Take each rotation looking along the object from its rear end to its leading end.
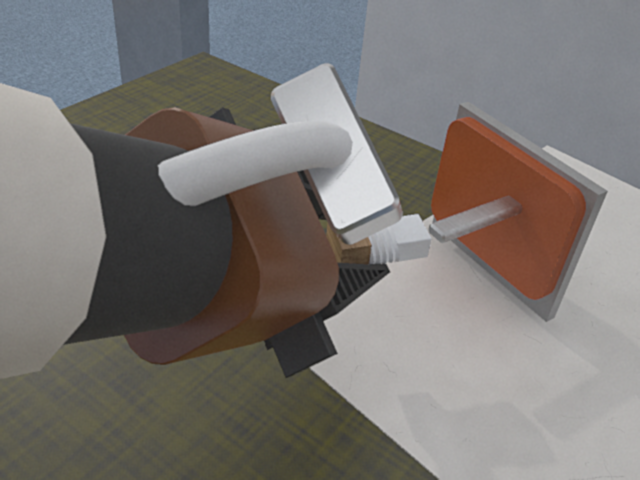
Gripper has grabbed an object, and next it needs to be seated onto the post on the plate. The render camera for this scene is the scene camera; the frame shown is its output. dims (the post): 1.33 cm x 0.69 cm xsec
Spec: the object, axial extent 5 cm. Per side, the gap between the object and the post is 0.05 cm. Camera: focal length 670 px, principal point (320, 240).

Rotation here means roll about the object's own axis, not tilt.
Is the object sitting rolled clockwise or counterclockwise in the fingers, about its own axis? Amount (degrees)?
counterclockwise, 29.0 deg

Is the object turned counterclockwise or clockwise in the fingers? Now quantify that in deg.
counterclockwise, 29.0 deg

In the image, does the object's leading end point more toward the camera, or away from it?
away
